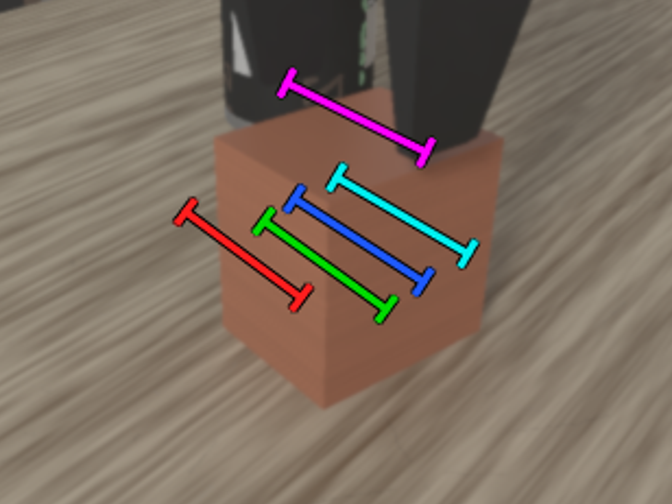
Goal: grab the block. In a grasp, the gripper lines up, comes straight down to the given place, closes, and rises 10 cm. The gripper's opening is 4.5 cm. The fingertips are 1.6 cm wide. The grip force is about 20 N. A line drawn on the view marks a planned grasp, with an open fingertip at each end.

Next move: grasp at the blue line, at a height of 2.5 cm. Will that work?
Yes.
